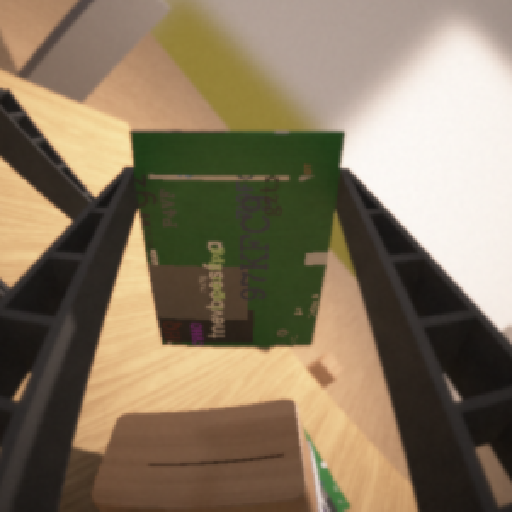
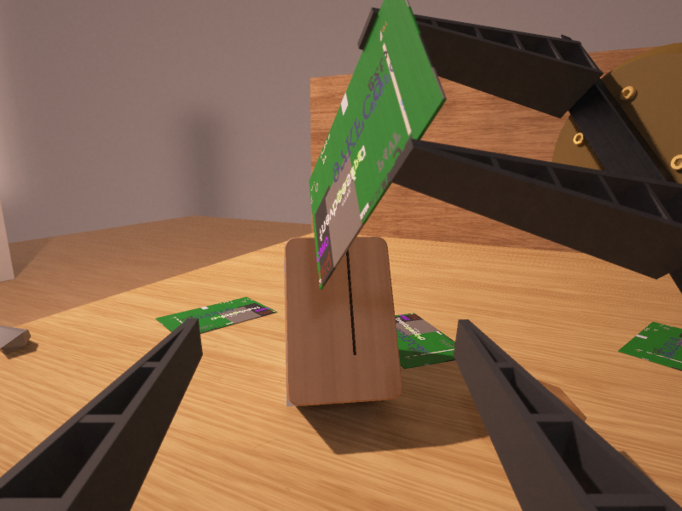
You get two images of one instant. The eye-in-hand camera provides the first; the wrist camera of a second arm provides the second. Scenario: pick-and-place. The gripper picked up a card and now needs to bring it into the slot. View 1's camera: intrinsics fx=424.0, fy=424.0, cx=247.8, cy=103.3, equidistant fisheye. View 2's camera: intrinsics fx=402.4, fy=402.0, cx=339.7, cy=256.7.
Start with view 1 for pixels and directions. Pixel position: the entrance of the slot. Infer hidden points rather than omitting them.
(213, 462)

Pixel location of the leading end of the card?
(236, 347)

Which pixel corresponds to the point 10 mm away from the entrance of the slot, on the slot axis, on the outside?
(206, 448)

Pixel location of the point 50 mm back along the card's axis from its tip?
(236, 245)

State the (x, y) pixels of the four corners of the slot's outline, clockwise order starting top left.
(149, 463), (282, 453), (282, 456), (148, 466)

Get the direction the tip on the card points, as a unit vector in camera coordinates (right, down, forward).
[-0.02, 0.93, 0.36]

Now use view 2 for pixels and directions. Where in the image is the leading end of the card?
(314, 231)

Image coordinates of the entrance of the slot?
(350, 299)

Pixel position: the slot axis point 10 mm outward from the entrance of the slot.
(353, 295)

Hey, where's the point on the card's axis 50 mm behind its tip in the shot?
(361, 138)

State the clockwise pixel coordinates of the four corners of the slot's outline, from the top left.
(345, 250), (348, 250), (356, 353), (353, 353)

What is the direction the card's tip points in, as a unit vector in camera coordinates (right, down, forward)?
[-0.34, 0.52, 0.78]

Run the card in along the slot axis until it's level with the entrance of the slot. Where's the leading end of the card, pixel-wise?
(310, 264)

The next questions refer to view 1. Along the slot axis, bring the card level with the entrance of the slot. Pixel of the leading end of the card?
(261, 422)

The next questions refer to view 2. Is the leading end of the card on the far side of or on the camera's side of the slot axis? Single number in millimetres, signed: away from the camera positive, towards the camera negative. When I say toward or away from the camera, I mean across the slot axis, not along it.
10.7

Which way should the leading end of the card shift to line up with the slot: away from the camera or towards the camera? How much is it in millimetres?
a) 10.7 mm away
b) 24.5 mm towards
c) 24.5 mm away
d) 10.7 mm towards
d

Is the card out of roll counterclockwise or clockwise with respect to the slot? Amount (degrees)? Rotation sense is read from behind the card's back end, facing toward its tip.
0.0 deg

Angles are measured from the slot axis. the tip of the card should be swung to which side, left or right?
right

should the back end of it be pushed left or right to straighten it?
left

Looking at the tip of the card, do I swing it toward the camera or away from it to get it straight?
Away

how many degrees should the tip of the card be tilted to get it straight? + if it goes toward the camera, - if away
-17.7°

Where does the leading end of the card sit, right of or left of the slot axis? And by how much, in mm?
Left, 25.4 mm

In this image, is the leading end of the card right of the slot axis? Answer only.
No

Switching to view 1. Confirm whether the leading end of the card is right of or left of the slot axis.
Right

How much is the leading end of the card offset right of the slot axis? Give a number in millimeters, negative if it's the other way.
24.2
